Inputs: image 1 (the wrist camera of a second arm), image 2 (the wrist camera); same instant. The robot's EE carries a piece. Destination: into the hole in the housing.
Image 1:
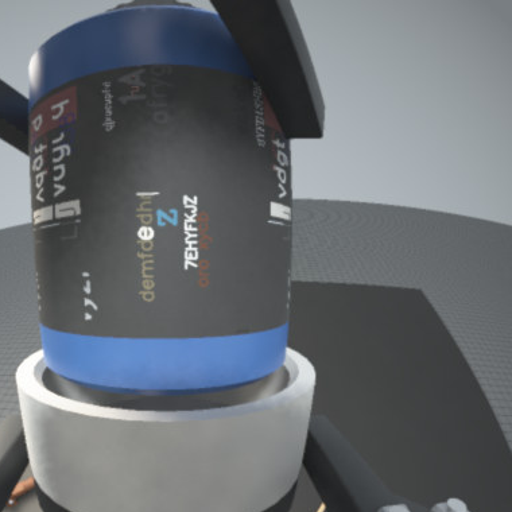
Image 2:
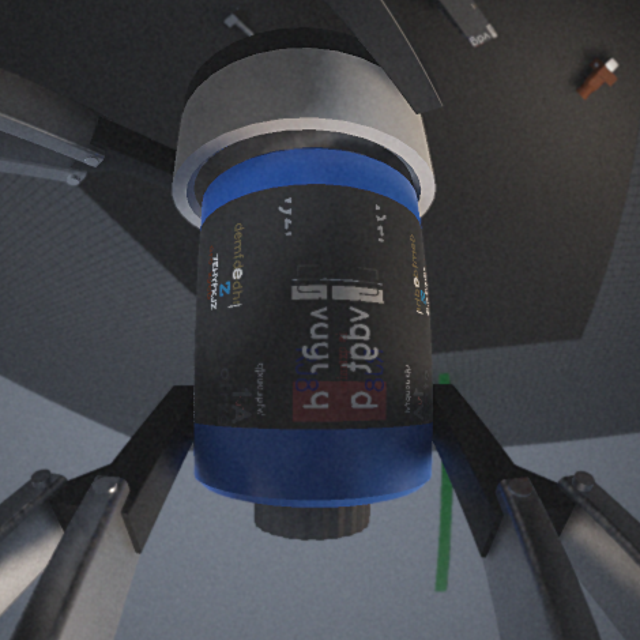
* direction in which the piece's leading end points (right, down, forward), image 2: [0.00, -1.00, 0.09]
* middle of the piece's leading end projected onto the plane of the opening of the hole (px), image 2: x=309, y=205

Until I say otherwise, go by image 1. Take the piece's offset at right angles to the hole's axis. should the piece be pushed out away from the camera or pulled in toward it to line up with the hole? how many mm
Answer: pulled in toward the camera, 3 mm

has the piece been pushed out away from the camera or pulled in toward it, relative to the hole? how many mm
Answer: pushed out away from the camera, 3 mm
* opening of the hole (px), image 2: x=304, y=202
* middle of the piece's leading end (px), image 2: x=309, y=205
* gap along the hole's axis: 0 mm
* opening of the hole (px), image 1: x=165, y=357
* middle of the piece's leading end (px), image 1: x=164, y=354

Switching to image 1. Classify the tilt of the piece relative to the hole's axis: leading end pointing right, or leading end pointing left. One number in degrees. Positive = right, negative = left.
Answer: 0.0
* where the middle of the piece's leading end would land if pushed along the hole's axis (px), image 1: x=164, y=354
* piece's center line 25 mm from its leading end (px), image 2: x=312, y=284
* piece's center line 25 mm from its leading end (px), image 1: x=163, y=258
